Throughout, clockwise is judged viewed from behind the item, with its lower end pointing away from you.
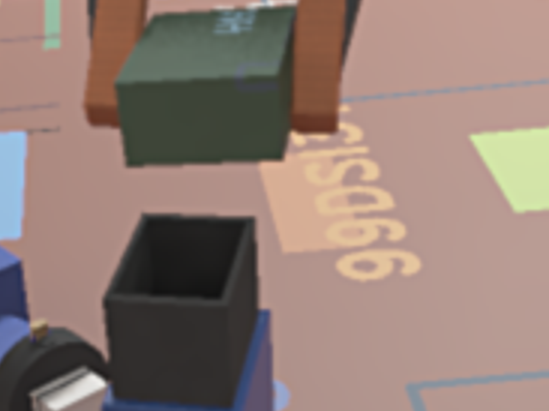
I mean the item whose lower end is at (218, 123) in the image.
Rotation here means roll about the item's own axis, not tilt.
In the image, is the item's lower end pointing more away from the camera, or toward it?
away
